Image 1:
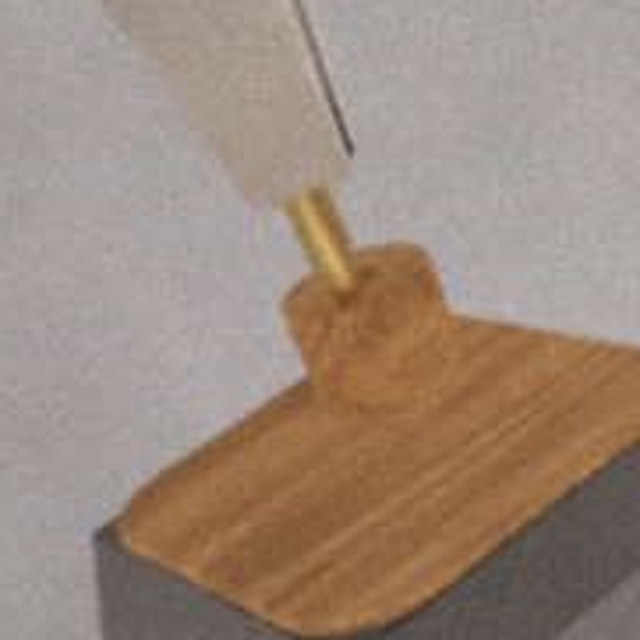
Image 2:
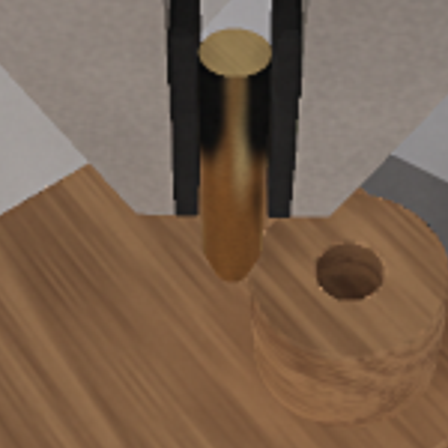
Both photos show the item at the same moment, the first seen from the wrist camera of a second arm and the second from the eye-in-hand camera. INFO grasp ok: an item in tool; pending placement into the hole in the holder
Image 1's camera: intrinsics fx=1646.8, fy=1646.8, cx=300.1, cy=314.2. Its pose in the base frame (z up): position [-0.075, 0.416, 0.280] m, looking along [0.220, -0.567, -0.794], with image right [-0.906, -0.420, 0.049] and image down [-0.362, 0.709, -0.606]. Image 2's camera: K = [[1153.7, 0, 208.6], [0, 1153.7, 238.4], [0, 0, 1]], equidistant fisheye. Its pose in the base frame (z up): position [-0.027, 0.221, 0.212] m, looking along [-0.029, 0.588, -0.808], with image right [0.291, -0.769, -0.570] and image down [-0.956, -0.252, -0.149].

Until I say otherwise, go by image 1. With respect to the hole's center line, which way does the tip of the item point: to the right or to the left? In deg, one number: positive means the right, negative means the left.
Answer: +2

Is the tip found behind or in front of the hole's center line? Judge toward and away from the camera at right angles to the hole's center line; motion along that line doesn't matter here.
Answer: in front

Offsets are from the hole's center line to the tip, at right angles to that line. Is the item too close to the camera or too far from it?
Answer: Too close

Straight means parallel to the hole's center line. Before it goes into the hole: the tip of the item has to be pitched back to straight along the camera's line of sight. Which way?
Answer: Away from the lens
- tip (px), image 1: x=352, y=301
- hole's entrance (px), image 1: x=353, y=278
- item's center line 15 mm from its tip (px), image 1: x=305, y=199
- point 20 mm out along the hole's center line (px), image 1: x=300, y=148
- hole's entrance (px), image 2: x=349, y=270
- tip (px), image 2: x=231, y=268
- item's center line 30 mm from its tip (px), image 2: x=235, y=56
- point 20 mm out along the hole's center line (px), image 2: x=353, y=147
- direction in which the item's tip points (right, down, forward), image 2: [0.01, 0.63, 0.78]
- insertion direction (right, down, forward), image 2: [0.08, 0.59, 0.80]
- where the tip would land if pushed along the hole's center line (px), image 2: x=232, y=276
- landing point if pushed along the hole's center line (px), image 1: x=356, y=312
